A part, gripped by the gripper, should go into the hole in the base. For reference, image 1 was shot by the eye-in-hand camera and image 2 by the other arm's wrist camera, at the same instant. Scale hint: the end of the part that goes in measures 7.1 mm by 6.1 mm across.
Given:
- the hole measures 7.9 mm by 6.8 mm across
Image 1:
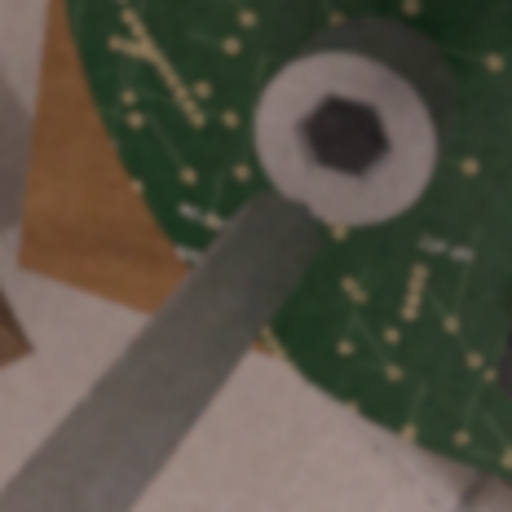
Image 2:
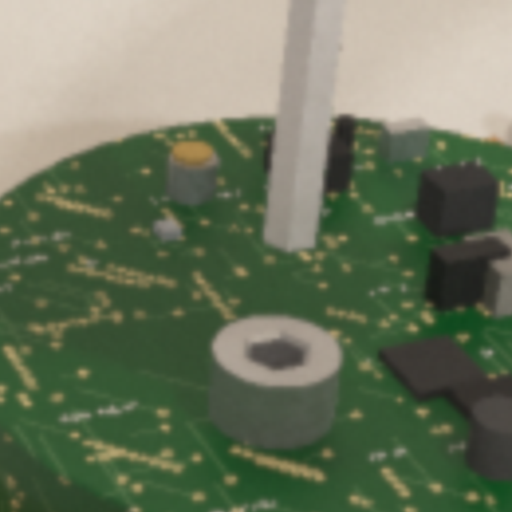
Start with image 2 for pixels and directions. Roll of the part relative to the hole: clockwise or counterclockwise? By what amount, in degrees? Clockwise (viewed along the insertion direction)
Clockwise, 2°

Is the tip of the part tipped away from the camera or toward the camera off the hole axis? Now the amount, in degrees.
Away, 3°

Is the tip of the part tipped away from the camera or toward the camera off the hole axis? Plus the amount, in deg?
Away, 3°

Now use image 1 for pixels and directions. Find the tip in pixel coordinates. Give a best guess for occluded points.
(281, 226)

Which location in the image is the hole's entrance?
(343, 140)

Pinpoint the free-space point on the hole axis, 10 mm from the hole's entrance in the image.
(307, 191)

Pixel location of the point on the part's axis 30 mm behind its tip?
(100, 458)

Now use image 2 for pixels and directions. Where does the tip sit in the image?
(289, 238)

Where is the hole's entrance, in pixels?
(277, 350)

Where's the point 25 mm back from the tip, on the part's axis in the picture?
(311, 57)

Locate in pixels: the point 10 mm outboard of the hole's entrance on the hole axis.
(284, 283)

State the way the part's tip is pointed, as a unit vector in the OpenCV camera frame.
[0.01, 0.79, 0.61]

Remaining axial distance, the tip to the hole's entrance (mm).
16.4 mm

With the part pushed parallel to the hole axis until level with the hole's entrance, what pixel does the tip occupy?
(277, 350)

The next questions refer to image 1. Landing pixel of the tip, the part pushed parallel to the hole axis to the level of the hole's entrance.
(343, 140)
